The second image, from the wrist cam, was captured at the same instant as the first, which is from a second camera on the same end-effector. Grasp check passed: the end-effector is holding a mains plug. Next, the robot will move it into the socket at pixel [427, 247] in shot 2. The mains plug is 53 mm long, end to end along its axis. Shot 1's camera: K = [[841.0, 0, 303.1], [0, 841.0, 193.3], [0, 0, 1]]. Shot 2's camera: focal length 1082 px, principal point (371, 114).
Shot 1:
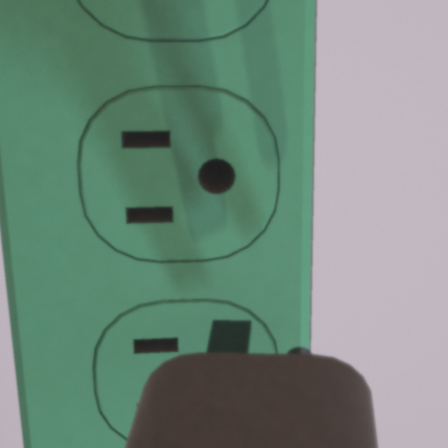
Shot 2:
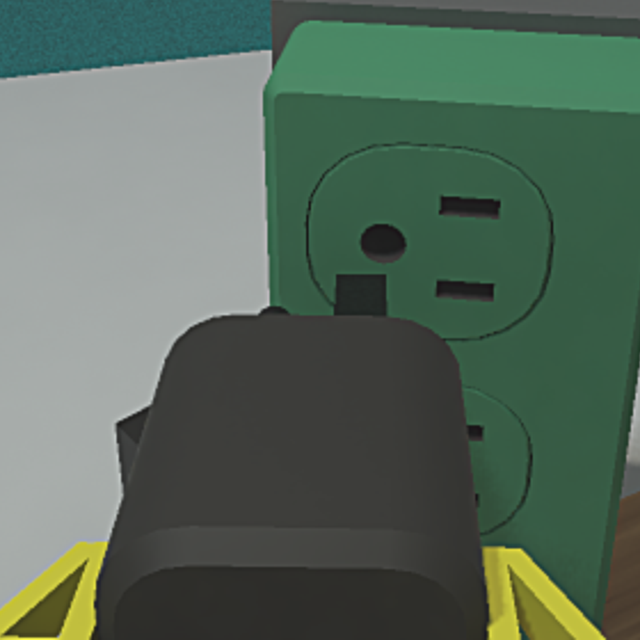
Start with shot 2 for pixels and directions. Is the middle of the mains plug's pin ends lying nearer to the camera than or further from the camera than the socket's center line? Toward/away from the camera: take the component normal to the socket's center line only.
further

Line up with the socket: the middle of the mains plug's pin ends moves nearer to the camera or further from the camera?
nearer

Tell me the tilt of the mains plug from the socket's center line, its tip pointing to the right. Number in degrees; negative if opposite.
-5.9

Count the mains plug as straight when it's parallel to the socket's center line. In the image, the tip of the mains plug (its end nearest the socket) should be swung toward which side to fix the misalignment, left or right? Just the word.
right

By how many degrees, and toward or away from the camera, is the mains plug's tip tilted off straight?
4.3 degrees, away from the camera.

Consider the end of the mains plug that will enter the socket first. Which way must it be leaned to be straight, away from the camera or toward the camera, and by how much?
Toward the camera, 4.3°

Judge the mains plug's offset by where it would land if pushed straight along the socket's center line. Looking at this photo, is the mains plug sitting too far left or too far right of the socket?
It's sitting too far left.

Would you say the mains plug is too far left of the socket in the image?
Yes
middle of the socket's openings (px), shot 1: (187, 376)
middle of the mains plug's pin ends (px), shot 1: (263, 356)
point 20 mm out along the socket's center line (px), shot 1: (184, 445)
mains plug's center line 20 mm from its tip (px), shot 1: (257, 433)
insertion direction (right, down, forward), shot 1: [-0.11, -0.32, 0.94]
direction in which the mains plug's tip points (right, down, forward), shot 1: [0.00, -0.37, 0.93]
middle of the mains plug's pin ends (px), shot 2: (320, 320)
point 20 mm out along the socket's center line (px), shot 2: (415, 340)
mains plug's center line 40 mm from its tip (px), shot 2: (300, 553)
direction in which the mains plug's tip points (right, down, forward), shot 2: [0.00, -0.37, 0.93]
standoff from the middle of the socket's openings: 7.5 mm
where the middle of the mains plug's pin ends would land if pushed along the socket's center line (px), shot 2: (329, 287)
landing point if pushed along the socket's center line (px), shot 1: (261, 335)

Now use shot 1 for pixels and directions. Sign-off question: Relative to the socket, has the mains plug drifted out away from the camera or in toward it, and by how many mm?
In toward the camera, 7.2 mm

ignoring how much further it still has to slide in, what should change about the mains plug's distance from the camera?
make it farther
